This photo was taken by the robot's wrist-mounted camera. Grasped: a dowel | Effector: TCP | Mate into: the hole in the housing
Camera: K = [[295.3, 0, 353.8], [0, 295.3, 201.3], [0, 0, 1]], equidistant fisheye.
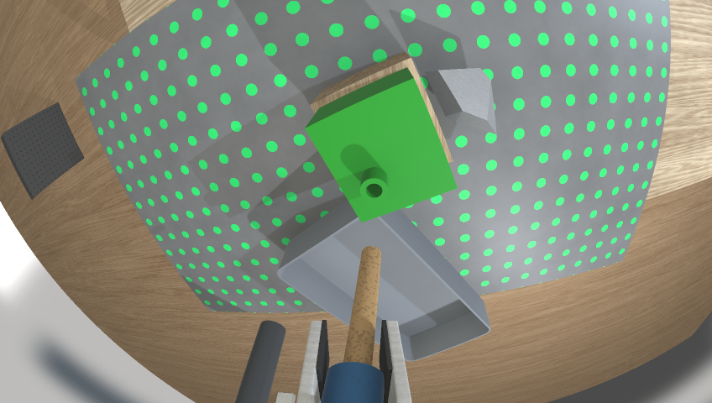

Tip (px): (371, 253)
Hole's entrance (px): (374, 190)
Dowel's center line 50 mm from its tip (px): (359, 349)
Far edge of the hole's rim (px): (373, 197)
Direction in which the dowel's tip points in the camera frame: [0.12, -0.45, 0.88]
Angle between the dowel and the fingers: 11 degrees
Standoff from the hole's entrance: 46.3 mm
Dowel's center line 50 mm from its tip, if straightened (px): (364, 358)
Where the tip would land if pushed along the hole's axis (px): (374, 196)

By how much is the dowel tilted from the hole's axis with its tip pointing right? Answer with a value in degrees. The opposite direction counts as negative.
2

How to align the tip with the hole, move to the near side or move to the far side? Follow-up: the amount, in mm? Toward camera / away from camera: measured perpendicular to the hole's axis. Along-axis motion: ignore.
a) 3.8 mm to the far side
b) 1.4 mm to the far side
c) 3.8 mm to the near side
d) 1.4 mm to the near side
c

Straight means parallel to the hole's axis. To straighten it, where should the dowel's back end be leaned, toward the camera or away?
It should be leaned away from the camera.

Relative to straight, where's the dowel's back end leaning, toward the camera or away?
It's leaning toward the camera.
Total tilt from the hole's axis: 7 degrees
